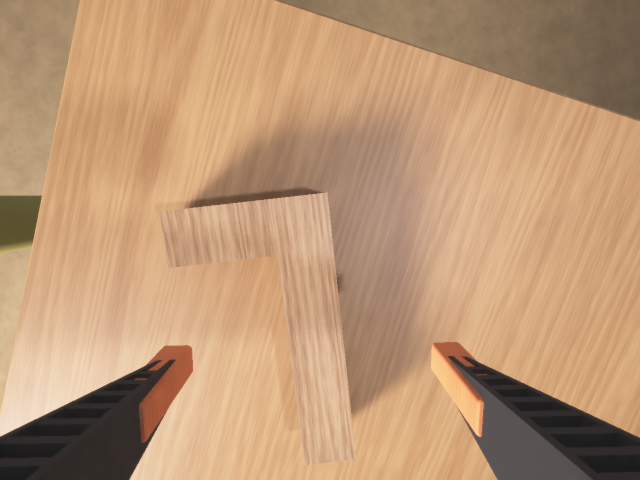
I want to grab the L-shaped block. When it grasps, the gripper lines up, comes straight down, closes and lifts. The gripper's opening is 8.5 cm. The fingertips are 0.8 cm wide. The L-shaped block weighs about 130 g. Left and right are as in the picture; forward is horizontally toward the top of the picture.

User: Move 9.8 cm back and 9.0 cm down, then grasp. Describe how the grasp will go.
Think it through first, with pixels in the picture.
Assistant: Open fingertips: [247, 435] and [377, 432]
Their height above the table: 0.9 cm
Way in: clear.
The fingers overlap it by 2.6 cm from their tips.
Width at the pads: 2.9 cm
Once gripped, the pads press on it head-on.
Weight: about 130 g
Center of mass: [291, 299], 9.4 cm horizontally from the middle of where it's gripped
The pads can hold that.
Answer: It's held firmly, and lifts cleanly.
